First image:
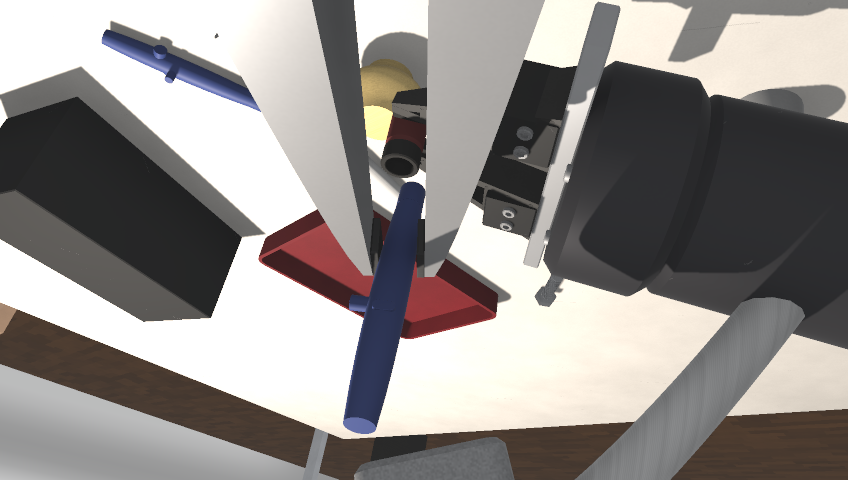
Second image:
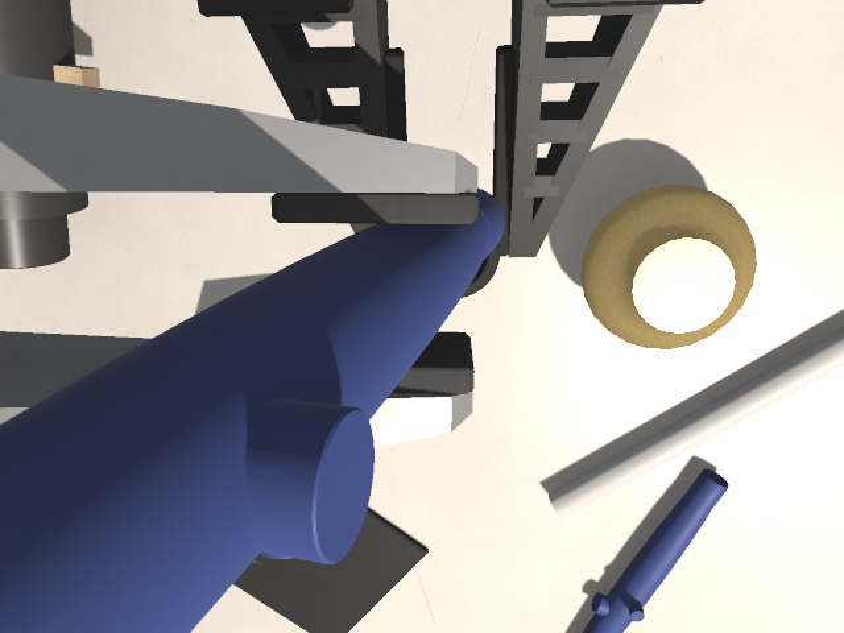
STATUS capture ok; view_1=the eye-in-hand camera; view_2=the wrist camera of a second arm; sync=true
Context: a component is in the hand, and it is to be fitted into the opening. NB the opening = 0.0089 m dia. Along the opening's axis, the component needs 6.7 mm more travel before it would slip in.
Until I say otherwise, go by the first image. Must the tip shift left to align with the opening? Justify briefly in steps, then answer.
Tip at (413, 190), opening at (399, 167)
Gap along the axis ≈ 6.7 mm
Pushed straight in, it lands at (416, 173)
Its miss has a component of 18.4 px right
Scale that way ≈ 3.22 px/mm
Offset = 18.4 / 3.22 = 5.7 mm
Answer: yes
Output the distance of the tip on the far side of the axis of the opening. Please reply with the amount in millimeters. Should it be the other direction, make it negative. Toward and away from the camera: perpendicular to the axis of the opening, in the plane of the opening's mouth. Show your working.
The first image: tip at (413, 190), opening at (399, 167)
The second image: tip at (470, 221), opening at (451, 253)
Let g be the gap along the axis, d the offset away from the first image's camera, and s the offset to the right in the first image
s ≈ 5.7 mm
In the first image it looks 6.1 mm out along the axis: 0.81 g + 0.59 d - 0.01 s = 6.1
In the second image it looks 2.2 mm across the axis (right is positive): 0.99 d + 0.17 s = 2.2
Solving: g = 6.7 mm, d = 1.2 mm
Answer: +1.2
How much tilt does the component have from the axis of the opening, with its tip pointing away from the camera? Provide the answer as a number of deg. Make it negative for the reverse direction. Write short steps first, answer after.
If it were straight, the component would be seen about 56° from end-on
It's seen about 41° from end-on
Its back end leans 56 - 41 = 15° toward the camera, so its tip points away from the camera
Answer: +15
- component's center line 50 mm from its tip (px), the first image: (383, 321)
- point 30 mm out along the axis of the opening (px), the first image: (379, 250)
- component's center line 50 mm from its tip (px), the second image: (222, 426)
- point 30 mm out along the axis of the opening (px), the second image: (452, 348)
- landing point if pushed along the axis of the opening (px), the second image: (469, 209)
